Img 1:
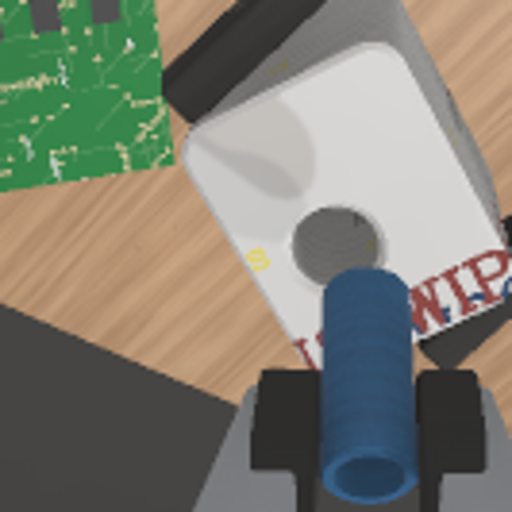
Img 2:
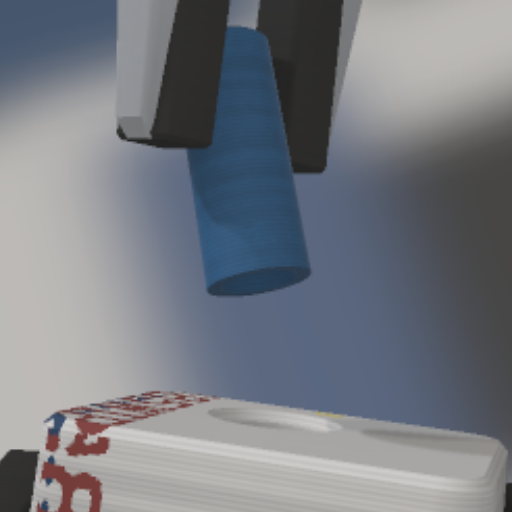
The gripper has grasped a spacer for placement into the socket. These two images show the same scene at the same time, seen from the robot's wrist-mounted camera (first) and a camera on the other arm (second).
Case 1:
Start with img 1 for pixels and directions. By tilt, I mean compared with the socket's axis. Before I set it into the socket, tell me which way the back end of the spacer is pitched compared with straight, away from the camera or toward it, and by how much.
Away from the camera by 21°
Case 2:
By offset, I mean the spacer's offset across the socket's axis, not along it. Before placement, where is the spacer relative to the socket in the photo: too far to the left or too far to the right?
It's too far to the right.
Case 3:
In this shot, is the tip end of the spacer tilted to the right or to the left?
It's tilted to the left.
